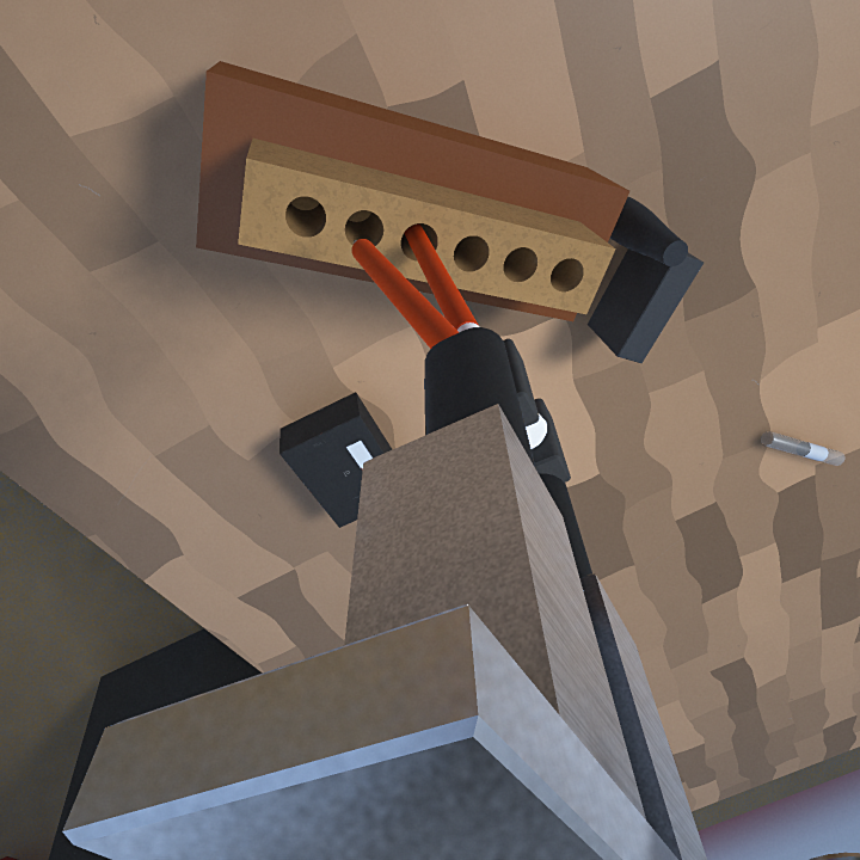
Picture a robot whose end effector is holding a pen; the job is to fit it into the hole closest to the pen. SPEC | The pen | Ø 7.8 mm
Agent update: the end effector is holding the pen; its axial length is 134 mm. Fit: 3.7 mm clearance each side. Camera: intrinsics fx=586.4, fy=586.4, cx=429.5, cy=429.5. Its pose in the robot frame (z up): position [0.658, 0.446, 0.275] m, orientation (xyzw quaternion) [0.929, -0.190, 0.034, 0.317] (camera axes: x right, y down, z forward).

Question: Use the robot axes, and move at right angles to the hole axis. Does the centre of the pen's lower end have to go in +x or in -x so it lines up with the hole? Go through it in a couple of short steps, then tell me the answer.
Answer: Move right ≈ 4.8 mm, along [0.99, -0.13, 0.00]
Move away from the camera ≈ 2.9 mm, along [-0.13, -0.99, 0.00]
x: 4.8 × 0.99 + 2.9 × -0.13 = 4.4 mm
So: +x
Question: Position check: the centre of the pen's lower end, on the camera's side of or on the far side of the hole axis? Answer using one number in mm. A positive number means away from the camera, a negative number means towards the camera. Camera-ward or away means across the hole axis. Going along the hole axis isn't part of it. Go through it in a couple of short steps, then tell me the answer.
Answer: Leading end at [354, 241], hole at [364, 230]
Gap along the axis ≈ 18.1 mm
Pushed straight in, it lands at [350, 226]
Its miss has a component of 7.6 px towards the camera
Scale that way ≈ 2.61 px/mm
Offset = 7.6 / 2.61 = 2.9 mm
So: -2.9
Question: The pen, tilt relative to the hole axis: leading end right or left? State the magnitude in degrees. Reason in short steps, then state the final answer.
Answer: Leading end at [354, 241]
50 mm back along its center line: [395, 287]
If it were straight, that would be at [368, 294]
The difference has a component of 29.0 px right
At about 3.37 px/mm, that's 29.0 / 3.37 = 8.6 mm
Its rear end leans asin(8.6 / 50) = 10° that way, so its leading end points left
So: left, 10°
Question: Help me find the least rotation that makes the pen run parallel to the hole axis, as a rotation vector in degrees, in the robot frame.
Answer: [-2, -10, 0]
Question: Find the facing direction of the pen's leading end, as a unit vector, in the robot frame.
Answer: [-0.17, 0.03, -0.99]
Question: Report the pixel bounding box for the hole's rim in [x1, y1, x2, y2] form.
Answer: [344, 210, 383, 249]
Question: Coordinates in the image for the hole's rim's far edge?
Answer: [369, 248]
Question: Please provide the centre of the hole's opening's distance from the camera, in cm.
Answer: 24.4 cm
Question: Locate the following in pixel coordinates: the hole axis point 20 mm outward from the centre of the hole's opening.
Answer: [369, 246]
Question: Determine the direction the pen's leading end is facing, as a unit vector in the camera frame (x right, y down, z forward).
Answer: [-0.35, -0.52, 0.78]
